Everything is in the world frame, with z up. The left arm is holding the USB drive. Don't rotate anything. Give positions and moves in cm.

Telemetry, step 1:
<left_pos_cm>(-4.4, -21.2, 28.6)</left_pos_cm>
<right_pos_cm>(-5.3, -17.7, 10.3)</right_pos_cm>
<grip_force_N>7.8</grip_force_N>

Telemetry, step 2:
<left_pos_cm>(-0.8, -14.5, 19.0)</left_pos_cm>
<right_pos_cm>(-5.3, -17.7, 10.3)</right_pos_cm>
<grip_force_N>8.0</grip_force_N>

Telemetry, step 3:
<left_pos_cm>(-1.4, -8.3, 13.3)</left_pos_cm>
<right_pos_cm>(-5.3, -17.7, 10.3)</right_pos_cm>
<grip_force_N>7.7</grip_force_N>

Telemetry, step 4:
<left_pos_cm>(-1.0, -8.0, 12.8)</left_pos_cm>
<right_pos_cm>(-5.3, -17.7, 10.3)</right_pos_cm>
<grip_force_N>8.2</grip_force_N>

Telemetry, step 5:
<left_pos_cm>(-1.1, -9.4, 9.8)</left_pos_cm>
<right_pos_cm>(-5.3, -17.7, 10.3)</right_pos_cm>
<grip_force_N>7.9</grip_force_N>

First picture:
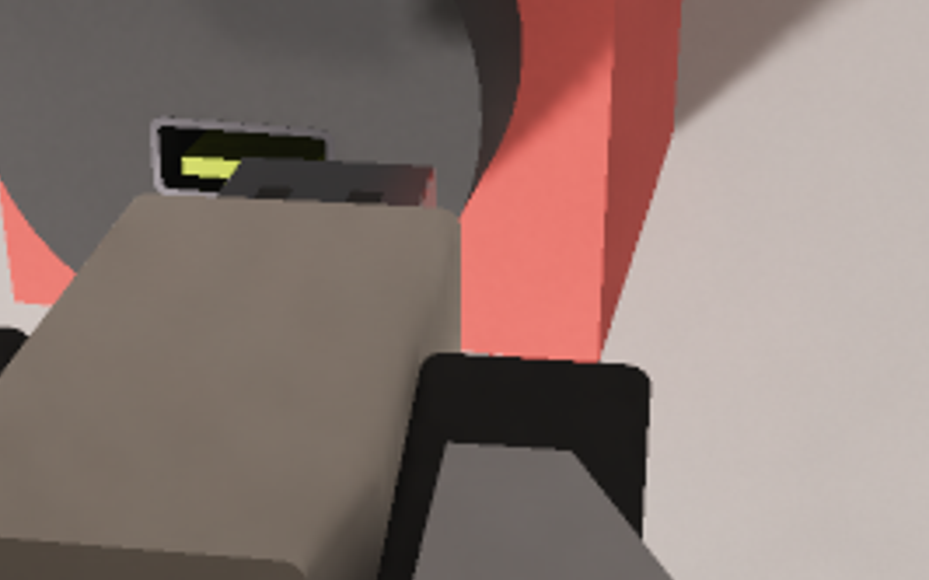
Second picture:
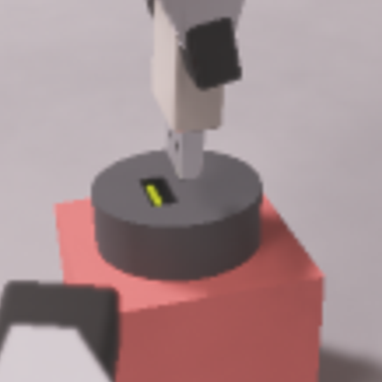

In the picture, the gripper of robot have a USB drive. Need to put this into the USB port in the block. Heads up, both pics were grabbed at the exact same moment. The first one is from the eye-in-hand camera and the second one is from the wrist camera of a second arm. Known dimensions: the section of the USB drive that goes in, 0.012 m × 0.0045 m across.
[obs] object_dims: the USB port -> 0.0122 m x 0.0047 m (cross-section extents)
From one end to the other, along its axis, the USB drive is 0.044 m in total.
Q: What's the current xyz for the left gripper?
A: (-1.1, -9.4, 9.8)

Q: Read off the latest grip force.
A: 7.9 N

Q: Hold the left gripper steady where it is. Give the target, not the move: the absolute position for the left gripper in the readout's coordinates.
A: (-1.1, -9.4, 9.8)
